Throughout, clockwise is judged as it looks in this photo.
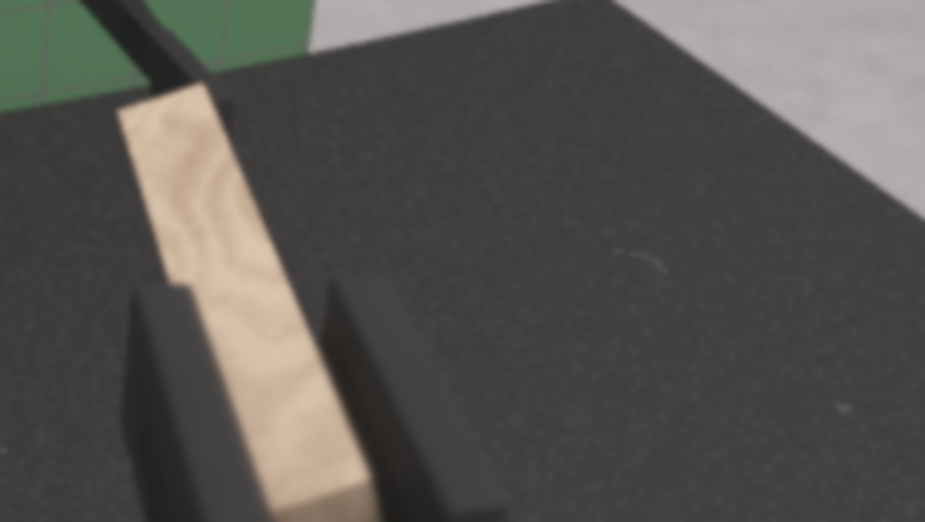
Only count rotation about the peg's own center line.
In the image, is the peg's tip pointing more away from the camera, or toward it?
Away

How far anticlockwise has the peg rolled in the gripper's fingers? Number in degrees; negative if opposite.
19
